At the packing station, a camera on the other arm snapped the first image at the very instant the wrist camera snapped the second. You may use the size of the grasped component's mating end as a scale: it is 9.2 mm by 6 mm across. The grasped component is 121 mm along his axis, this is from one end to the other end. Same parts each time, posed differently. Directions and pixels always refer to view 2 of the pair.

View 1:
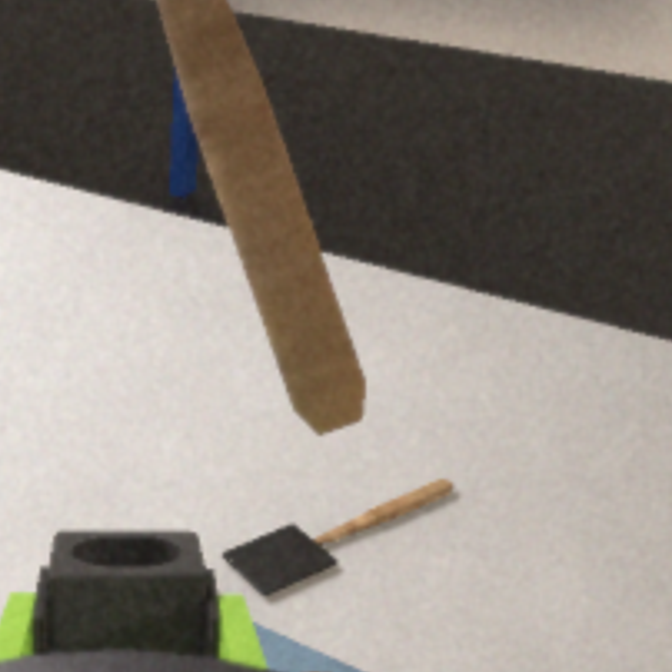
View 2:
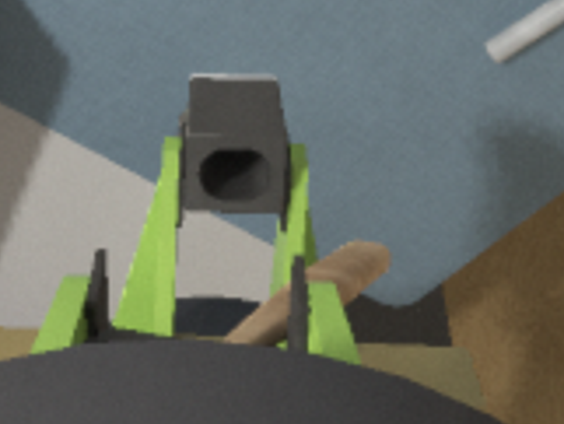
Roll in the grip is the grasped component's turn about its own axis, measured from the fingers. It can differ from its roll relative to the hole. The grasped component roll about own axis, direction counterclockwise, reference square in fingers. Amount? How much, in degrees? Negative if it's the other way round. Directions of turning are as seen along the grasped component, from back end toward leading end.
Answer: -3
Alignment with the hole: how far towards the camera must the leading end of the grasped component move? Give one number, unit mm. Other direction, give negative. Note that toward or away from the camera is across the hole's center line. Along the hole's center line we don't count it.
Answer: 12.7

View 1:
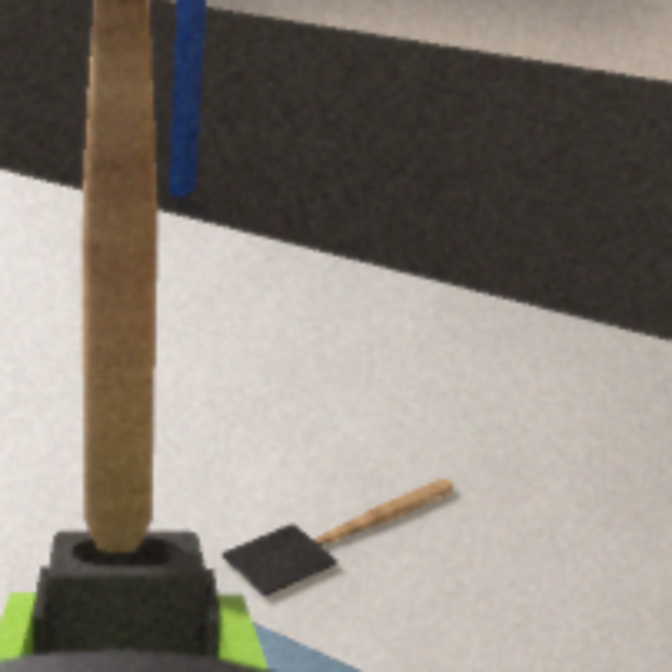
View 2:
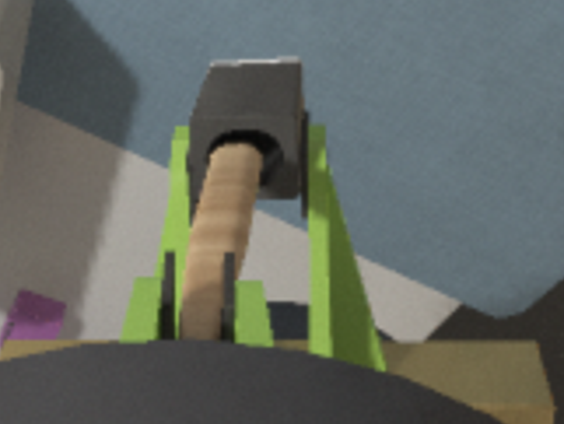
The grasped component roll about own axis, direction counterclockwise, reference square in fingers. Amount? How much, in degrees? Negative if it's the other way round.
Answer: 6
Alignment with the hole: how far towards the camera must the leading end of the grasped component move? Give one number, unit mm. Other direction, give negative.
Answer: -0.9
